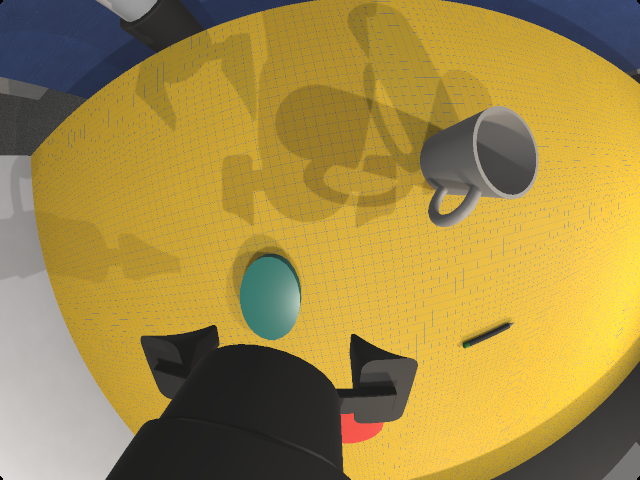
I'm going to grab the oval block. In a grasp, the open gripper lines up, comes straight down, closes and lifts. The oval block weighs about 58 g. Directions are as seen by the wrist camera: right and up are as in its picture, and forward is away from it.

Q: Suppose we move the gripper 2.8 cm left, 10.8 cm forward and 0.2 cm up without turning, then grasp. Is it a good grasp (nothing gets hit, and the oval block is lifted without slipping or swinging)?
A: Yes

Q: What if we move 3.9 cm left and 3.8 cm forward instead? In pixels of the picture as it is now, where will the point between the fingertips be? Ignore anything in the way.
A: [239, 320]

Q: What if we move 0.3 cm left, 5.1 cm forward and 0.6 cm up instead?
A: [286, 310]

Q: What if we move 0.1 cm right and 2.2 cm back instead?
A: [277, 357]

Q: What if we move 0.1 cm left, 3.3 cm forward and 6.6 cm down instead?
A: [289, 396]

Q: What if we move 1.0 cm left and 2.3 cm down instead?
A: [267, 371]

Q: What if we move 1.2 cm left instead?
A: [261, 340]

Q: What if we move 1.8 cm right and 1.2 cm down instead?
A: [309, 359]

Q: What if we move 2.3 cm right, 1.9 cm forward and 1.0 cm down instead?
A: [318, 344]
